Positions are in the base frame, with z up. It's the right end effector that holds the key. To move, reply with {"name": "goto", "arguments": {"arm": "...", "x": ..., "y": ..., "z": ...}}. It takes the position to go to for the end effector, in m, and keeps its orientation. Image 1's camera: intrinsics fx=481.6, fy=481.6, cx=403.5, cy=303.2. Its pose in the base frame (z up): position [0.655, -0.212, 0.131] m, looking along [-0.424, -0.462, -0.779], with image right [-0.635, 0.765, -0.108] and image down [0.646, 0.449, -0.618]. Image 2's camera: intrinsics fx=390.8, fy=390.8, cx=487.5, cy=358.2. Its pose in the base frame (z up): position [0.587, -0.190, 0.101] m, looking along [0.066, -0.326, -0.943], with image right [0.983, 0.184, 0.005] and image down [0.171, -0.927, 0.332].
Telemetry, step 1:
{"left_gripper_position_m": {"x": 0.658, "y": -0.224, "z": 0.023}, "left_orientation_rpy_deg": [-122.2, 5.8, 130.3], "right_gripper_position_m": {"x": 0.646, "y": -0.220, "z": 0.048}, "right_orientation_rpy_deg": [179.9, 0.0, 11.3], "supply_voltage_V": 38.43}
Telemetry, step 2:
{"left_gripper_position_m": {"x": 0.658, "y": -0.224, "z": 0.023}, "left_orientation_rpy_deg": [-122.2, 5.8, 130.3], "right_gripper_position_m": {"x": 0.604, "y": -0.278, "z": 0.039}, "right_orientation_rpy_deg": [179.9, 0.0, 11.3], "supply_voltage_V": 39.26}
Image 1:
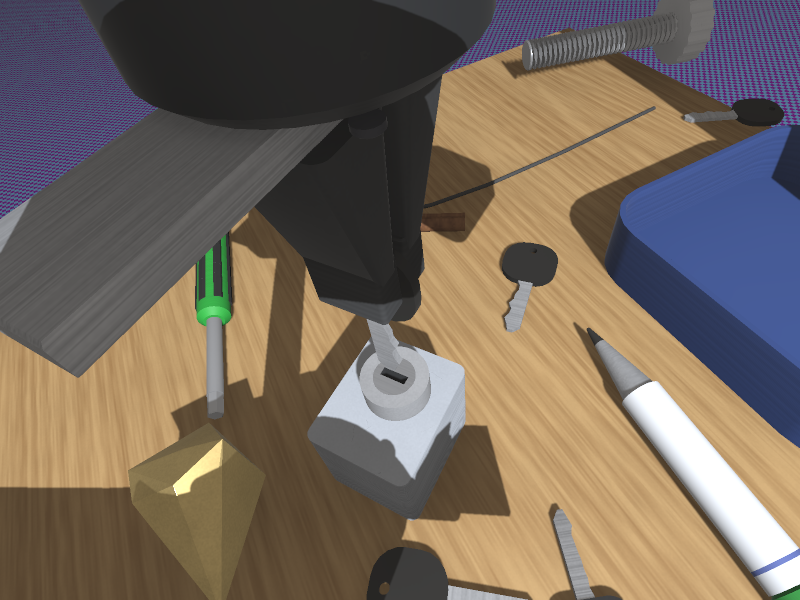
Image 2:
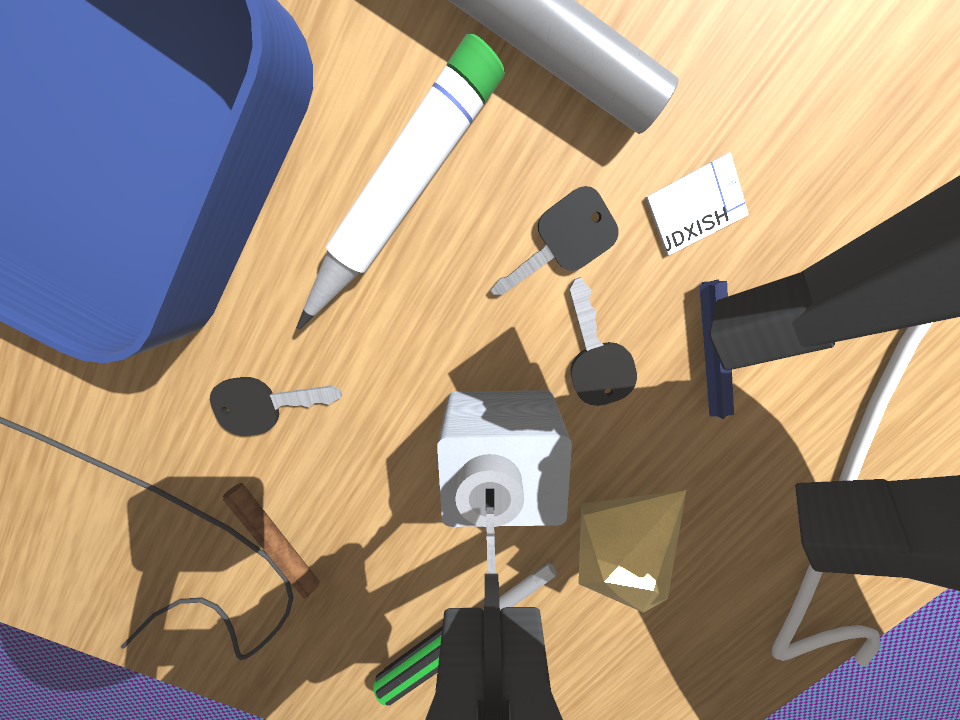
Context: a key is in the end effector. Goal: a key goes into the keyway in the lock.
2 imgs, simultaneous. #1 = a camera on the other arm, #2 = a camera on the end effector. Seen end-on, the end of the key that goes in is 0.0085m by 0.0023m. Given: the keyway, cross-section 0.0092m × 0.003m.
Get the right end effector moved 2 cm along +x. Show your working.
Now at {"x": 0.604, "y": -0.278, "z": 0.039}
Move by {"x": 0.020, "y": 0.000, "z": 0.000}
x: 0.604 + 0.020 = 0.624
y: -0.278 + 0.000 = -0.278
z: 0.039 + 0.000 = 0.039
Answer: {"name": "goto", "arguments": {"arm": "right", "x": 0.624, "y": -0.278, "z": 0.039}}
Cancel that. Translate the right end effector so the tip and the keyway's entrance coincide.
{"name": "goto", "arguments": {"arm": "right", "x": 0.604, "y": -0.278, "z": 0.033}}
